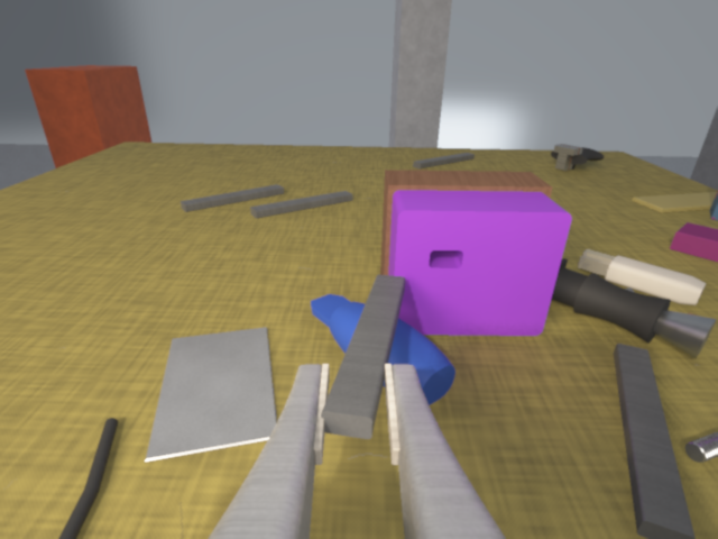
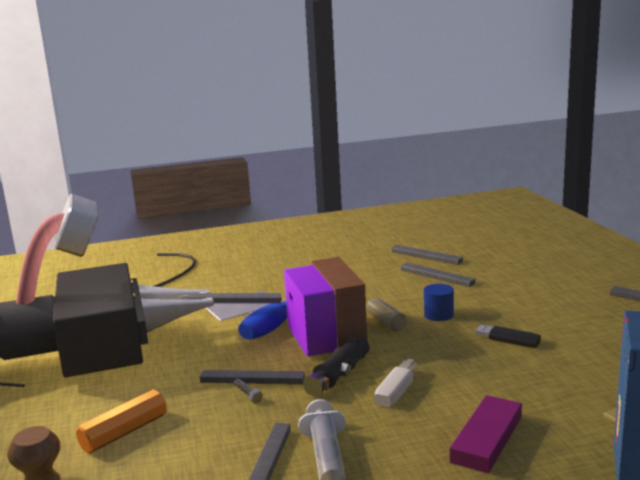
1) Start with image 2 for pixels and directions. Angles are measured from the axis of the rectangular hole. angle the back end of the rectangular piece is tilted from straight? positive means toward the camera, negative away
-8°

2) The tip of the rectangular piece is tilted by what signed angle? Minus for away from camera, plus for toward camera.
+8°

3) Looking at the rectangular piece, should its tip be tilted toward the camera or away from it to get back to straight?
away

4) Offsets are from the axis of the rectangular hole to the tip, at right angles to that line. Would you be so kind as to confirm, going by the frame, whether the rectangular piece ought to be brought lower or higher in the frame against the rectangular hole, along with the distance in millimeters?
Lower, 1 mm

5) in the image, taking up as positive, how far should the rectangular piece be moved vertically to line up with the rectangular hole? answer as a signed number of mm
-1 mm

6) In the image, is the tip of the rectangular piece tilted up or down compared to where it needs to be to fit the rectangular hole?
down

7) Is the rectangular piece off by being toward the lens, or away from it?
Away from the lens, 23 mm.
